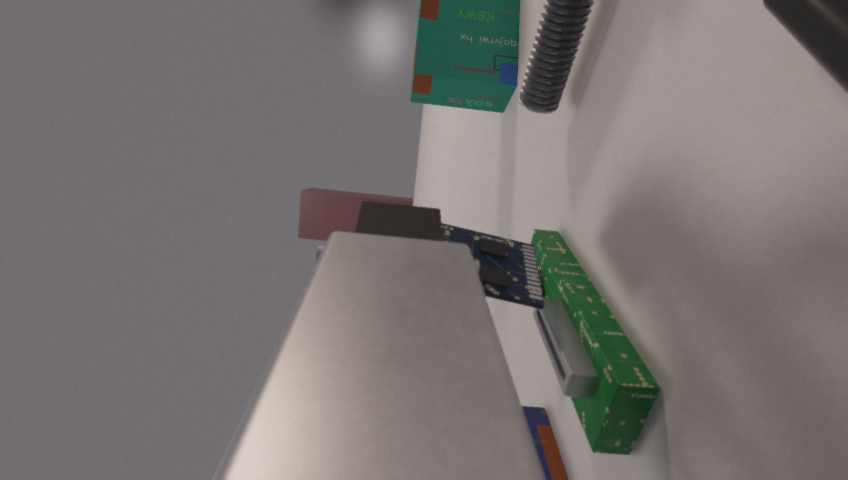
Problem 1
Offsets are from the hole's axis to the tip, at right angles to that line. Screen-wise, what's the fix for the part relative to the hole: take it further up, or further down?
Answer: Take it further down on the screen.

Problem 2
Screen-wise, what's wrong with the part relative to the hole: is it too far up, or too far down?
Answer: It's too far up on the screen.

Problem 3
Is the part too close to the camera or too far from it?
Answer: Too far

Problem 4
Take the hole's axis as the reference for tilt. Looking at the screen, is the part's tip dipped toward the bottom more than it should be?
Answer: Yes

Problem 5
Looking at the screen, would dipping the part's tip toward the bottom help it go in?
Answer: No
